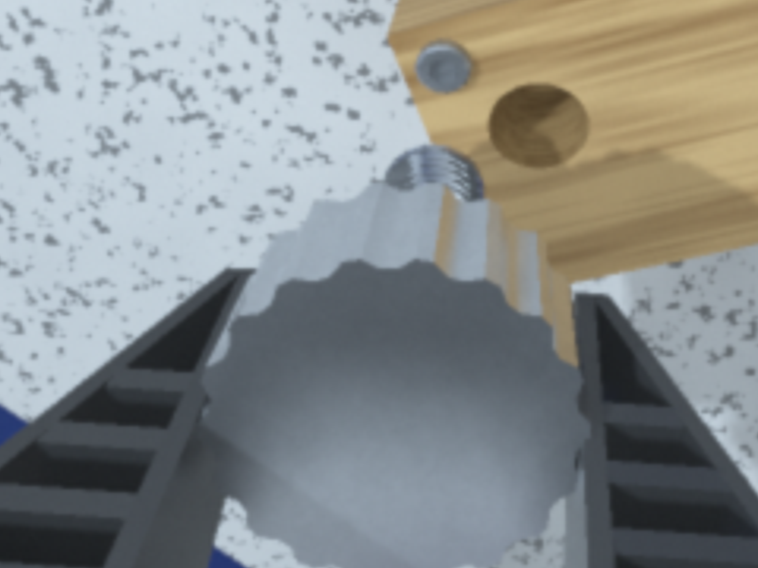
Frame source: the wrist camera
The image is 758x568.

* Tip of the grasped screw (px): (434, 189)
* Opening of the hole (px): (538, 126)
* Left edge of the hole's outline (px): (488, 121)
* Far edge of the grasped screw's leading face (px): (431, 234)
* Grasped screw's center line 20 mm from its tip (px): (418, 286)
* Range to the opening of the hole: 11.5 cm
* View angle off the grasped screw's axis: 27°
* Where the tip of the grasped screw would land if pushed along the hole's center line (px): (445, 130)
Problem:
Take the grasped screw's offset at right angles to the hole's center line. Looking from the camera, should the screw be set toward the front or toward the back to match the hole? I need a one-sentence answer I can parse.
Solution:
It should be set toward the front.
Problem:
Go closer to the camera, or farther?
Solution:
Closer.
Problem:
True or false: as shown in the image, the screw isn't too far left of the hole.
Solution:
False
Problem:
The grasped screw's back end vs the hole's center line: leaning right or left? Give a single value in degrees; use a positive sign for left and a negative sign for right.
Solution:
-1
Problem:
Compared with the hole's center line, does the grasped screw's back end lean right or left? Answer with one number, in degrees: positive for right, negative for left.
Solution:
1
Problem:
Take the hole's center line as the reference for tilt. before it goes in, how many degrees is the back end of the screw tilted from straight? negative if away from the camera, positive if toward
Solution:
+11°
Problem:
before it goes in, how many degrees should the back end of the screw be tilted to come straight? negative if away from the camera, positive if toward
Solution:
-11°
